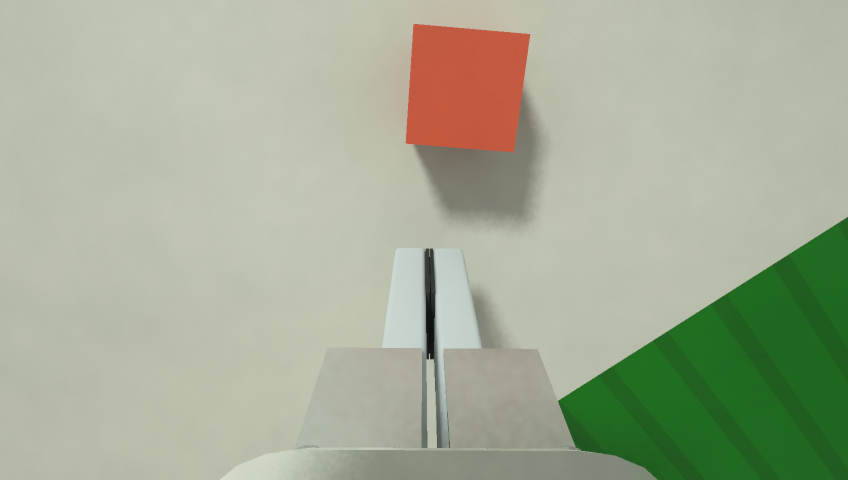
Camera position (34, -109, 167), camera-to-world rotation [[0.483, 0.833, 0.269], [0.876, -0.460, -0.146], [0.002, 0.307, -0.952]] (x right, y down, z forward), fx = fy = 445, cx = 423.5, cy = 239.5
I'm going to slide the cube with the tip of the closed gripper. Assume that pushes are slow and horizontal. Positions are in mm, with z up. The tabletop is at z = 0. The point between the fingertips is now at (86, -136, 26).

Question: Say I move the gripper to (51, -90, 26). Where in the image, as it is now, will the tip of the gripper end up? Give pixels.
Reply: (506, 115)

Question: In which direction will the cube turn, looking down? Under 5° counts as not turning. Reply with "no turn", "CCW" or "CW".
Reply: CCW
